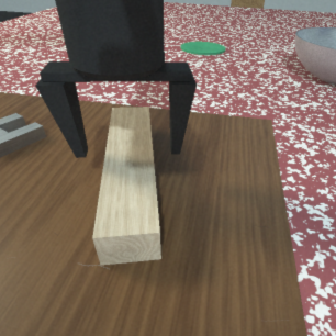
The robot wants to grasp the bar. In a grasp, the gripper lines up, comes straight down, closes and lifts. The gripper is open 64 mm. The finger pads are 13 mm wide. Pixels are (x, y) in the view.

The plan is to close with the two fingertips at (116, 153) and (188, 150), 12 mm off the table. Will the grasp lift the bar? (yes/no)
no
